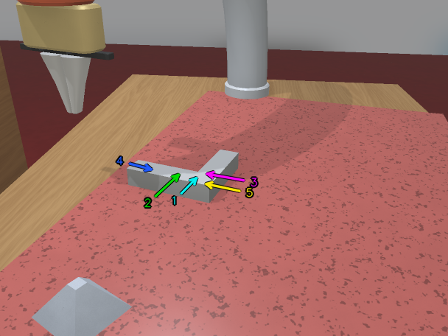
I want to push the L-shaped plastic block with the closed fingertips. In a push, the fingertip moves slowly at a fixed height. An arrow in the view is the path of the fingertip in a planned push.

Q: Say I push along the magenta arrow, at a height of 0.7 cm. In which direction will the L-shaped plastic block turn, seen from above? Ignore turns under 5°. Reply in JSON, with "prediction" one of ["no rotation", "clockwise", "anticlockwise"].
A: {"prediction": "anticlockwise"}
